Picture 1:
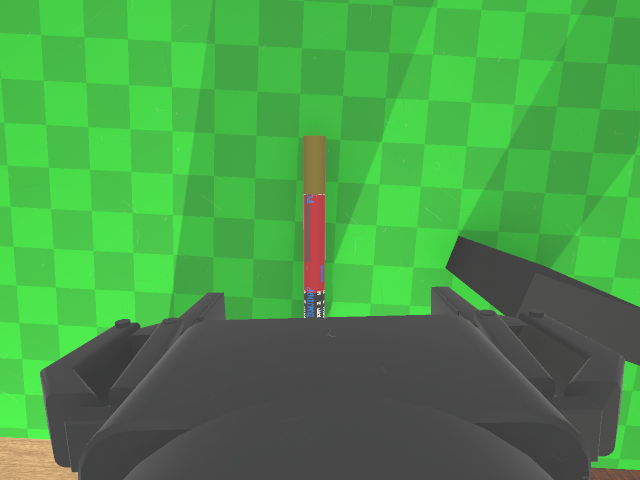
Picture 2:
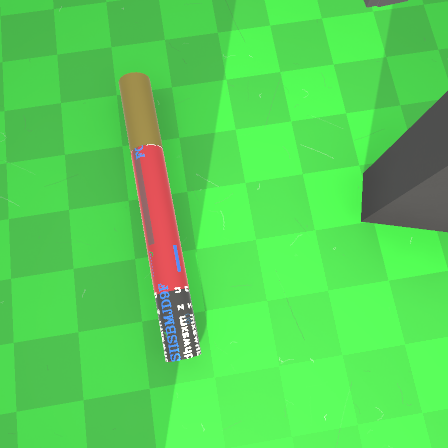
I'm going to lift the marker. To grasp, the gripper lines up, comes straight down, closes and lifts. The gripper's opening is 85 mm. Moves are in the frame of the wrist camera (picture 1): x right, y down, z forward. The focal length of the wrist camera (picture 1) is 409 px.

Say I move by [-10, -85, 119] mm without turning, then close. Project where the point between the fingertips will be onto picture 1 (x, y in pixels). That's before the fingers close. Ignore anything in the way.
[310, 157]

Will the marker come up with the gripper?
Yes

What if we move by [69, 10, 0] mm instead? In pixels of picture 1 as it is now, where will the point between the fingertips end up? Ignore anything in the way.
[494, 331]

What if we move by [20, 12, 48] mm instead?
[363, 315]

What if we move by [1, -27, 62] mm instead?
[327, 241]

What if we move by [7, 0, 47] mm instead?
[339, 290]
